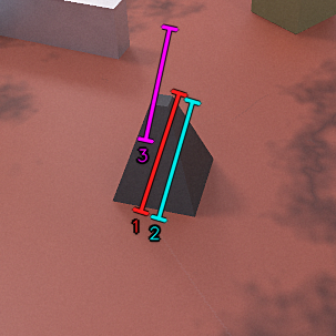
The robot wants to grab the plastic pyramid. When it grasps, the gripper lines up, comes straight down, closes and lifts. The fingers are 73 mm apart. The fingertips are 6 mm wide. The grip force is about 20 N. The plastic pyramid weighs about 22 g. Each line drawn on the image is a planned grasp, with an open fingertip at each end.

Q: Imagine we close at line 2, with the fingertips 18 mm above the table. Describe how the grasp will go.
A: It's held firmly, and lifts cleanly.
